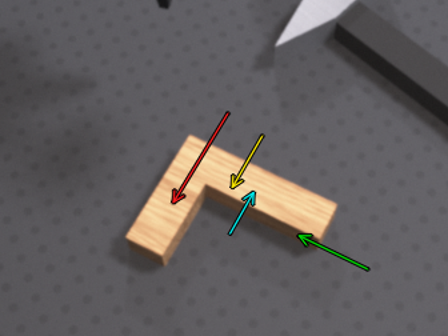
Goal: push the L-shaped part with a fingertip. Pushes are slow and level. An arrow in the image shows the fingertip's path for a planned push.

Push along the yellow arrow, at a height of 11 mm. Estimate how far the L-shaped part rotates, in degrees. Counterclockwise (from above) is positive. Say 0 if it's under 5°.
0
